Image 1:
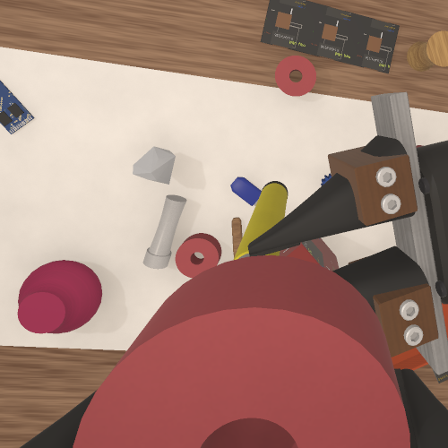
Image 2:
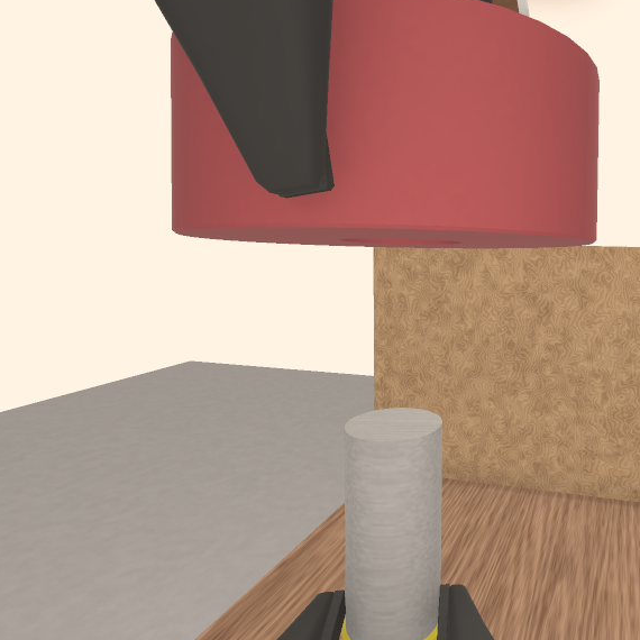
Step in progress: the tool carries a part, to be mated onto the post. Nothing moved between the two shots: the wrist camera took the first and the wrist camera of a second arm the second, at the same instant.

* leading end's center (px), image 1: (265, 376)
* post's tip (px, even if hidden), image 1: (239, 323)
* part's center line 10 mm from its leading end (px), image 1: (257, 420)
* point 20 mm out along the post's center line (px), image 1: (223, 381)
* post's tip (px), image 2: (394, 423)
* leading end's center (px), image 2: (402, 241)
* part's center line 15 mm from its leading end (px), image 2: (403, 113)
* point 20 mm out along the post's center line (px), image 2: (394, 279)
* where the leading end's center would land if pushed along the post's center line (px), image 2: (402, 448)
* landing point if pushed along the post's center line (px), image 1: (274, 306)

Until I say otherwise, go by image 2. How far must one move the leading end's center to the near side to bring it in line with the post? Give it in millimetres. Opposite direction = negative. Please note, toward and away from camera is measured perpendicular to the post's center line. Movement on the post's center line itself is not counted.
-9

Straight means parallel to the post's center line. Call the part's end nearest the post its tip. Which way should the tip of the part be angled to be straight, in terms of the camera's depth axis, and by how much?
Away from the camera, 3°

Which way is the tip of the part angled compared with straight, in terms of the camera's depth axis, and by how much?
Toward the camera, 3°

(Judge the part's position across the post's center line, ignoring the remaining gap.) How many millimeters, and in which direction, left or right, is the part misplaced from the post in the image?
1 mm, right

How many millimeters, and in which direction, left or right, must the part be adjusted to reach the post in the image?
1 mm, left

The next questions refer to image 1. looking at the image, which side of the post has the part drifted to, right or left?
right
